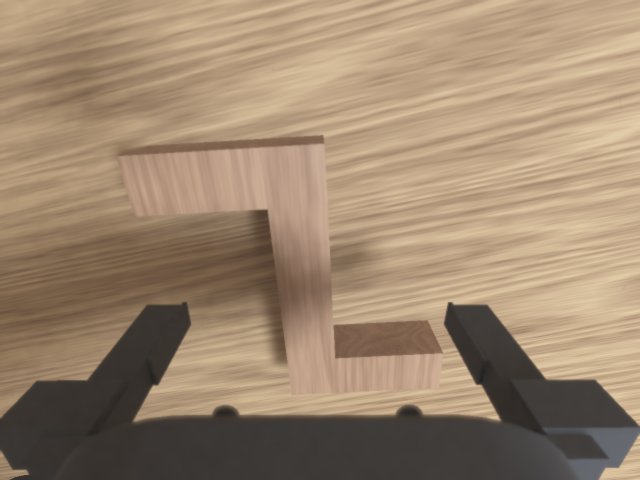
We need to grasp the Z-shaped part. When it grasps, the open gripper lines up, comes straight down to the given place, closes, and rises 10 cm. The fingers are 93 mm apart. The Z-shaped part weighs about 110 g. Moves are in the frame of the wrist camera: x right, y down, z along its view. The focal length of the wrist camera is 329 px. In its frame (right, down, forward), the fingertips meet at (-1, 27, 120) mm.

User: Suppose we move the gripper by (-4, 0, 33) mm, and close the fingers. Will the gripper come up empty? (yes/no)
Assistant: yes

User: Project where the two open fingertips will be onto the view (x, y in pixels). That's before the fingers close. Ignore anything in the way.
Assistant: (208, 297) and (409, 297)

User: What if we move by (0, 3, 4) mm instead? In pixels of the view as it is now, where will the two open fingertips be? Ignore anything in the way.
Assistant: (193, 319) and (441, 319)

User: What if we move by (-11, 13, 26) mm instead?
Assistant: (188, 329) and (399, 328)

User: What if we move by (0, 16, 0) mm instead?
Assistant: (189, 356) and (445, 356)

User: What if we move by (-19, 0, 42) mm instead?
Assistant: (185, 293) and (374, 293)
